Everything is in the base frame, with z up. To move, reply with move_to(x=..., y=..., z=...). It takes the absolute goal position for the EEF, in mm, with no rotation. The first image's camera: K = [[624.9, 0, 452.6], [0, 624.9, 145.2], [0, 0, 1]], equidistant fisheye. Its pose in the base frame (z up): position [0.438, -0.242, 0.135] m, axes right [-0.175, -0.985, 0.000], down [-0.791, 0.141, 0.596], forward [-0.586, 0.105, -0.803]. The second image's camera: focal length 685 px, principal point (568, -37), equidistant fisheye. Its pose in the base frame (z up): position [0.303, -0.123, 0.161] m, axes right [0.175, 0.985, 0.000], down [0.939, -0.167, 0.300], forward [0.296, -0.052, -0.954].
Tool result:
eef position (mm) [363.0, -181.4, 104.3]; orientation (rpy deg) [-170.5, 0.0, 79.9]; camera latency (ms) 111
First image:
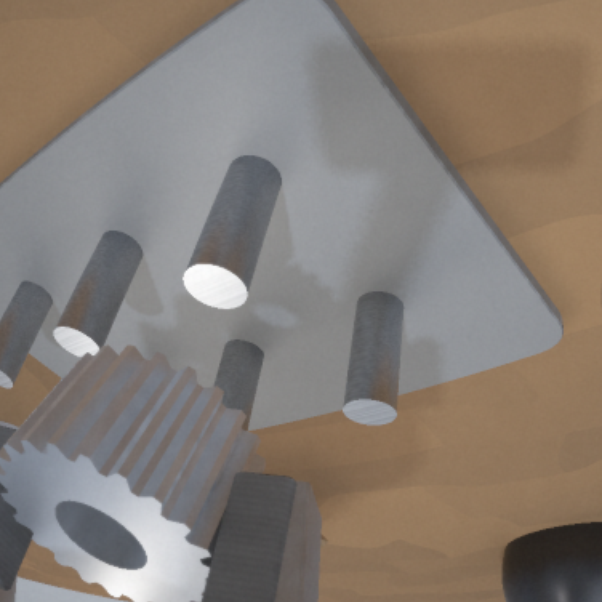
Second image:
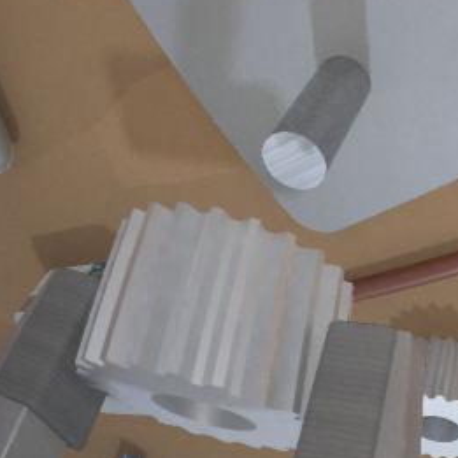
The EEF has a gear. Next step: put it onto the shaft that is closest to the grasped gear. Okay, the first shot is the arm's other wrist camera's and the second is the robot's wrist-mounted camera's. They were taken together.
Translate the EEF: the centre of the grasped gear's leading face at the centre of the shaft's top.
move_to(x=363.9, y=-183.4, z=73.1)
